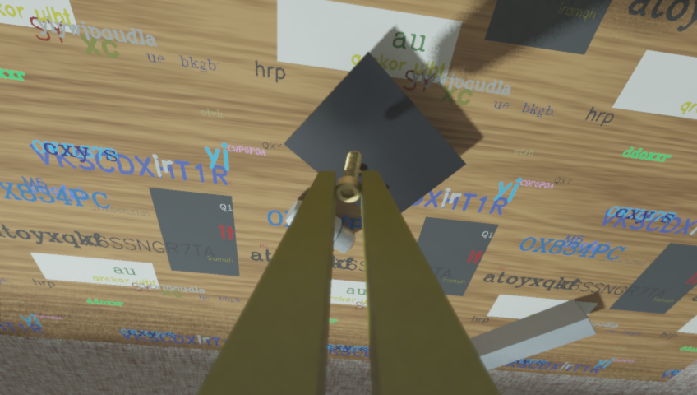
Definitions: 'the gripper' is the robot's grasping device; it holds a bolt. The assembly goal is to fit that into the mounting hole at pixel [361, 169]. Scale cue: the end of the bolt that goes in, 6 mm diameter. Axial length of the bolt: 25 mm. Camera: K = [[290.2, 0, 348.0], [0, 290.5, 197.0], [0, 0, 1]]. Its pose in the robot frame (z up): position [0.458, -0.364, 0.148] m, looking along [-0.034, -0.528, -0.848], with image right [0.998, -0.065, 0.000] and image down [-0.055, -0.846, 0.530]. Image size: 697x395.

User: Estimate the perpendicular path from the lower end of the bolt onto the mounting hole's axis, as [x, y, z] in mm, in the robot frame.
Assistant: [2.8, -16.4, 0.0]

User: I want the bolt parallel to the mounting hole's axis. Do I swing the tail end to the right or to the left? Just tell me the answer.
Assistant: right

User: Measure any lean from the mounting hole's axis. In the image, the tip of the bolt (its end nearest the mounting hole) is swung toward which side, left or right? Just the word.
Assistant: right

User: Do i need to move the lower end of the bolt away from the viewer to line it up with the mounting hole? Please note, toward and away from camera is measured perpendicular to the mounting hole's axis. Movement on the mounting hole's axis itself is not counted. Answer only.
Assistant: yes

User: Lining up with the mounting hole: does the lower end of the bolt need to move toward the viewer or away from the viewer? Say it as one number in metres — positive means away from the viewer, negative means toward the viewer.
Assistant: +0.0165

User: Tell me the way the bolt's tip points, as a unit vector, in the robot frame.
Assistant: [0.13, 0.13, -0.98]

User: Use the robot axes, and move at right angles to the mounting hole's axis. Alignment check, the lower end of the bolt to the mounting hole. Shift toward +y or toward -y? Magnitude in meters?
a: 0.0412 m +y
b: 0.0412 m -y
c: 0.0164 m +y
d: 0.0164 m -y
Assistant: d

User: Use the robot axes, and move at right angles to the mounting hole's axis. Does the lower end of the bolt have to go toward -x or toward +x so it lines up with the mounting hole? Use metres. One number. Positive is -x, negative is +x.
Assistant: -0.0028

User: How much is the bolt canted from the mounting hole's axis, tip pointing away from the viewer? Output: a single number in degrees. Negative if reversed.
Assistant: -7
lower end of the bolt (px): (354, 156)
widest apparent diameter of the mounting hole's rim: 13 px
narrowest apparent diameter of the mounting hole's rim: 11 px
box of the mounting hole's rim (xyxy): [354, 164, 367, 175]
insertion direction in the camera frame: [0.00, -0.53, 0.85]
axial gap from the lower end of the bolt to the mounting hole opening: 0.0200 m
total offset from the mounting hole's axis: 0.0167 m
